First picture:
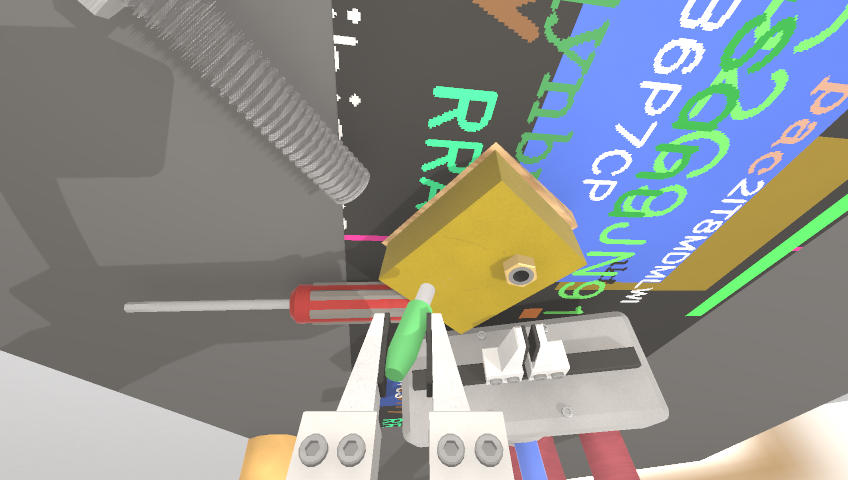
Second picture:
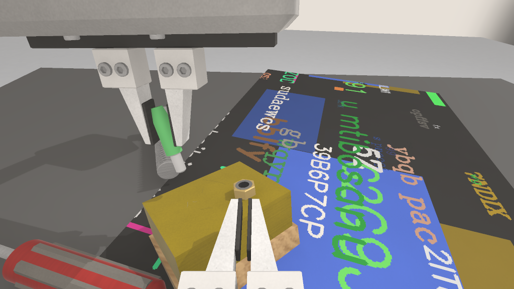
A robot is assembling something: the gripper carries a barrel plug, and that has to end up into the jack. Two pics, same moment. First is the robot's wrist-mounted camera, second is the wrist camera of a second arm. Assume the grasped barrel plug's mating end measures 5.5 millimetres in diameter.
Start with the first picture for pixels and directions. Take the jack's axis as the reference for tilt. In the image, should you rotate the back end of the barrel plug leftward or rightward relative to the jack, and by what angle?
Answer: Rightward, 10°
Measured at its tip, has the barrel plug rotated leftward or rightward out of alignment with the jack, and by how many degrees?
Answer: Rightward, 10°
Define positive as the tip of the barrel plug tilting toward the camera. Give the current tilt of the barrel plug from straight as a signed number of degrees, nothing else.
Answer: -6
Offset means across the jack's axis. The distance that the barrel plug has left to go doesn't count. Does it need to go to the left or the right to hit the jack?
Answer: right
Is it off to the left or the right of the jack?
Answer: left
